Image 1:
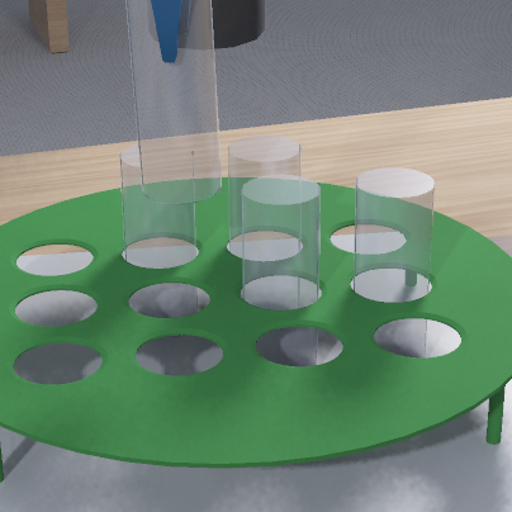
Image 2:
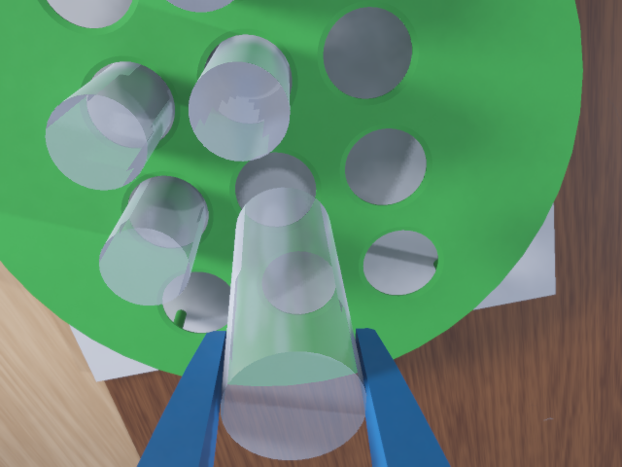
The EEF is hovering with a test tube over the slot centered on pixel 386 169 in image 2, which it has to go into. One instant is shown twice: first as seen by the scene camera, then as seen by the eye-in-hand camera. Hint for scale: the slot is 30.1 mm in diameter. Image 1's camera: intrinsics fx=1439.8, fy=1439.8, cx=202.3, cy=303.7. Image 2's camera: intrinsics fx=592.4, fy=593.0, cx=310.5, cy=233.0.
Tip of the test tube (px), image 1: [182, 189]
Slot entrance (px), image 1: [179, 351]
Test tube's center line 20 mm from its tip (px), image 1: [178, 136]
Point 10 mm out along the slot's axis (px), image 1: [178, 325]
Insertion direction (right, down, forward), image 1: [0.02, 0.89, 0.46]
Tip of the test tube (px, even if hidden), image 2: [283, 229]
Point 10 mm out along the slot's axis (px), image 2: [390, 179]
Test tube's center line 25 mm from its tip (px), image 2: [286, 274]
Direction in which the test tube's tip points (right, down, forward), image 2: [-0.07, -0.48, 0.88]
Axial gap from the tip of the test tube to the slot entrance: 44.2 mm
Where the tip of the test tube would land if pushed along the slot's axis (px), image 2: [284, 175]
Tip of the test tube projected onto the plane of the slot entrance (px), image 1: [185, 301]

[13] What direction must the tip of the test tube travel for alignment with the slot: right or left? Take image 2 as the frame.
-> Right

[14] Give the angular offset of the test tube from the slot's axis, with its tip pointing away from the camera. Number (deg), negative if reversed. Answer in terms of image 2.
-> -2

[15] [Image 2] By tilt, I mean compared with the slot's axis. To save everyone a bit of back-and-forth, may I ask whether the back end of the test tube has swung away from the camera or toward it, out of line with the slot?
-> Away

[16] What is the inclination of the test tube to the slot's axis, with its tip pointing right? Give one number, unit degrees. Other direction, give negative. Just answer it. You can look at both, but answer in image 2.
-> -1

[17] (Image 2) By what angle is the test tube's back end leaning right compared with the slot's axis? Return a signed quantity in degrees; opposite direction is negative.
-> 1

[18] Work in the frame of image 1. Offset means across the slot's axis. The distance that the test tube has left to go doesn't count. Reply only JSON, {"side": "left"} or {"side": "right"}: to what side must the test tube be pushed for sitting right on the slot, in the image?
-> {"side": "left"}

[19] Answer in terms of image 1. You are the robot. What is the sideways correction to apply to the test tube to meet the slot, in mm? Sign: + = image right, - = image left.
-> -2.9 mm

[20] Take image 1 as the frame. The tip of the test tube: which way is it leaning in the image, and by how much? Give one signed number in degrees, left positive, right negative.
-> -2°

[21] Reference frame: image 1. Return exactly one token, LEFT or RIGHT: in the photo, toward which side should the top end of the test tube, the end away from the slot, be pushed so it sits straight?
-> RIGHT
